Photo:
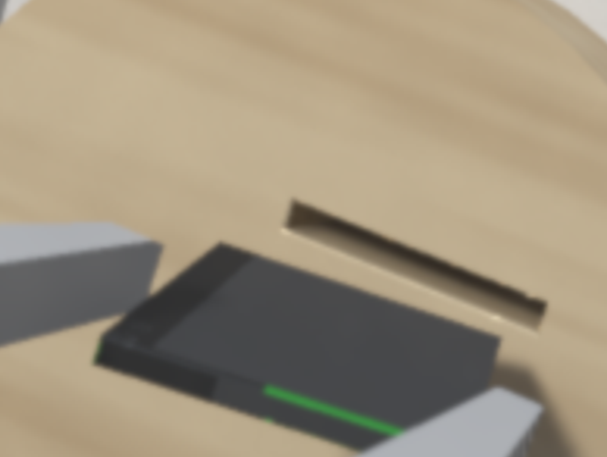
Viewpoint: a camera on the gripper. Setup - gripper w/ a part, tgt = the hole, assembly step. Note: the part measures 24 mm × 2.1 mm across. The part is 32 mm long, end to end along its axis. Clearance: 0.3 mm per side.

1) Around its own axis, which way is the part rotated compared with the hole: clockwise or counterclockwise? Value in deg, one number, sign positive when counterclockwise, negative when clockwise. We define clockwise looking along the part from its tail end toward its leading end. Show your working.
Across its leading end, its midline runs from [216, 252] to [498, 347]
Matched to the hole, that would run from [216, 253] to [499, 346]
So it's rolled about 1° clockwise
=> -1

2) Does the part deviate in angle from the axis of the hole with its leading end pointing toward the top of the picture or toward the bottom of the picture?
Up

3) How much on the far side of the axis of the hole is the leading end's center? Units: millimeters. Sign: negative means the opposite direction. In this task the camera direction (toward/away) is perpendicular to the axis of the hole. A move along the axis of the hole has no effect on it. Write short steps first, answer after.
Leading end at [359, 300], hole at [413, 266]
Gap along the axis ≈ 8.2 mm
Pushed straight in, it lands at [399, 288]
Its miss has a component of 19.9 px to the far side
Scale that way ≈ 10.78 px/mm
Offset = 19.9 / 10.78 = 1.8 mm
=> 1.8

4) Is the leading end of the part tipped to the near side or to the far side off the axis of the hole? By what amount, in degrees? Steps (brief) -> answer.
Leading end at [359, 300]
30 mm back along its center line: [286, 402]
If it were straight, that would be at [165, 358]
The difference has a component of 94.6 px to the near side
At about 14.0 px/mm, that's 94.6 / 14.0 = 6.8 mm
Its tail end leans asin(6.8 / 30) = 13° that way, so its leading end points to the far side
=> 13° to the far side
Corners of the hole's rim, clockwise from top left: [292, 200], [547, 303], [536, 333], [283, 230]
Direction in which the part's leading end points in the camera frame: [-0.06, -0.19, 0.98]
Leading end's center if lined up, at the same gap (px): [374, 276]
